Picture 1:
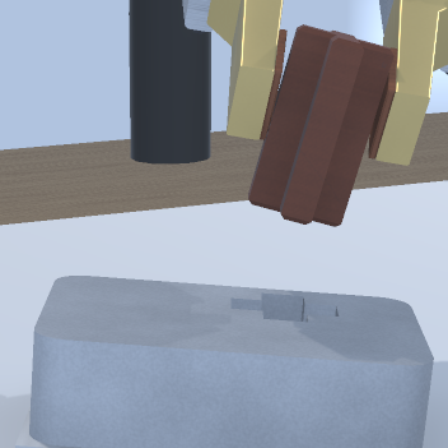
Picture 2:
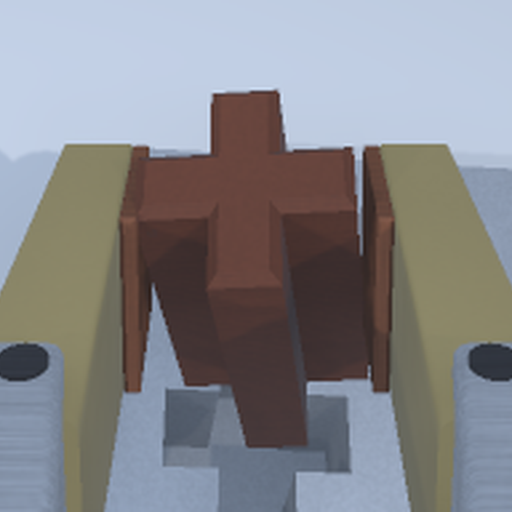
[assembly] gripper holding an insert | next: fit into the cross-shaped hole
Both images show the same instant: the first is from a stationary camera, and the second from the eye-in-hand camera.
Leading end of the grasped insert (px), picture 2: x=276, y=357
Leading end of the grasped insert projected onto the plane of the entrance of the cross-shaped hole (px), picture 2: x=257, y=429
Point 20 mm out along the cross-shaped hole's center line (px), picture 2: x=272, y=373
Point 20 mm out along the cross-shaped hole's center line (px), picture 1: x=291, y=231
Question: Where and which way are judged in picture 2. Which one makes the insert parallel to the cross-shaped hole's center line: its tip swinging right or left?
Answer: Left
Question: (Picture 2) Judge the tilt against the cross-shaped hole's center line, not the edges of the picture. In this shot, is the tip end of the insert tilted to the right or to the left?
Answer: It's tilted to the right.
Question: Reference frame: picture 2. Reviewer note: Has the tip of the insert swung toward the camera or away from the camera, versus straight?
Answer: The tip has swung 3° away from the camera.
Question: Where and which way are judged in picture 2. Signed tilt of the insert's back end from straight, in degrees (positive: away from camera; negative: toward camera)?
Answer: -3°
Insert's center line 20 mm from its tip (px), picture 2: x=264, y=288
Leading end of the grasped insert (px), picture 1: x=292, y=213
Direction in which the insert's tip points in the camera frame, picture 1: [-0.25, 0.92, 0.31]
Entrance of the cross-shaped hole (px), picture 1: x=284, y=307
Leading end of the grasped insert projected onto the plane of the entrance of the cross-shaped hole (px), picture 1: x=283, y=307
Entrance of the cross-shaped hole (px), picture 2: x=257, y=430
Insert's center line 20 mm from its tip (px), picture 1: x=315, y=137
